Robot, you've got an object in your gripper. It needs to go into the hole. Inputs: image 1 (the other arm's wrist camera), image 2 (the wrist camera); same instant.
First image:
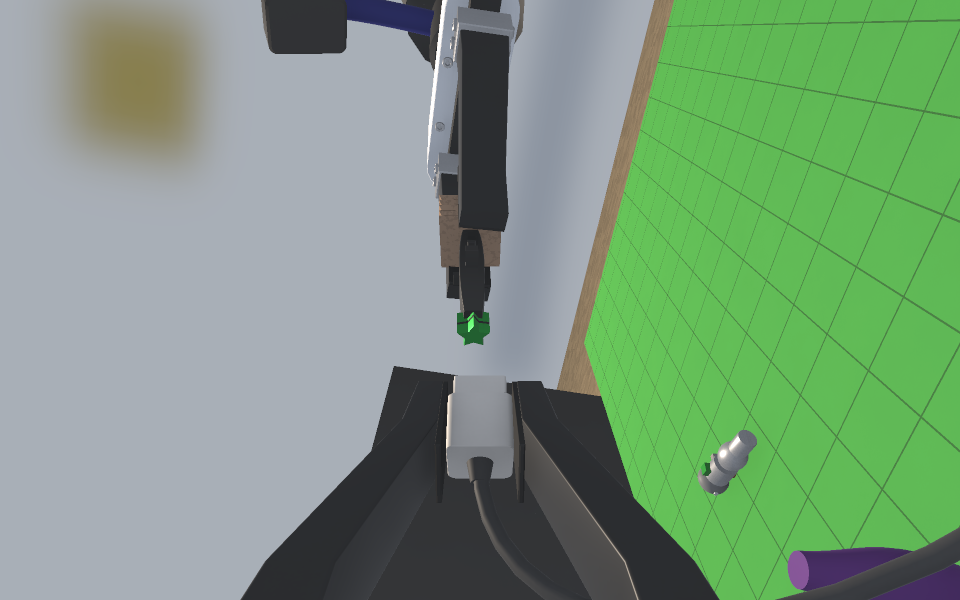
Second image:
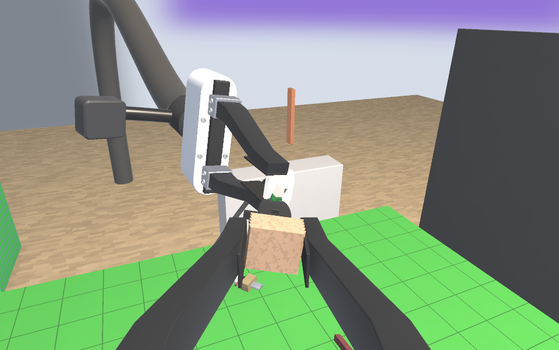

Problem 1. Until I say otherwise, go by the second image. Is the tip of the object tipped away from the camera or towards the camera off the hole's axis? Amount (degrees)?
2 degrees away
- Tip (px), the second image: (273, 201)
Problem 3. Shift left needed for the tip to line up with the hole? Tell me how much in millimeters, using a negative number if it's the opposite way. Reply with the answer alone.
-3
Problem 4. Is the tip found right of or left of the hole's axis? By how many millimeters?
3 mm left
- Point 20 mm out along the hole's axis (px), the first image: (479, 339)
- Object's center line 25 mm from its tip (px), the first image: (471, 281)
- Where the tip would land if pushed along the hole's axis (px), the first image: (473, 385)
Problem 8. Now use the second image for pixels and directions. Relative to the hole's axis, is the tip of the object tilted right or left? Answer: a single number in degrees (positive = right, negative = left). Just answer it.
-1
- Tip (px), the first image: (473, 336)
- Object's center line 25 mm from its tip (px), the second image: (273, 218)
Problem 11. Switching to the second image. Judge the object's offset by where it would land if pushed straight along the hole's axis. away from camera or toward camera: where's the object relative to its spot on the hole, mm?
toward camera, 2 mm
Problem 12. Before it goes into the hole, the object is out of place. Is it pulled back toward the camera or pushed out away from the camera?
Pulled back
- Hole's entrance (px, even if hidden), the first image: (479, 390)
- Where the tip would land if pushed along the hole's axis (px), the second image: (274, 189)
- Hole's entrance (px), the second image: (278, 192)
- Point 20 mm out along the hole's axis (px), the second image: (278, 205)
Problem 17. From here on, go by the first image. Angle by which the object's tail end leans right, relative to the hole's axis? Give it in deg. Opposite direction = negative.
-2
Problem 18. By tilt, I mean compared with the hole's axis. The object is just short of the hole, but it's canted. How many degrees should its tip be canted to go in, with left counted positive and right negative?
+2°
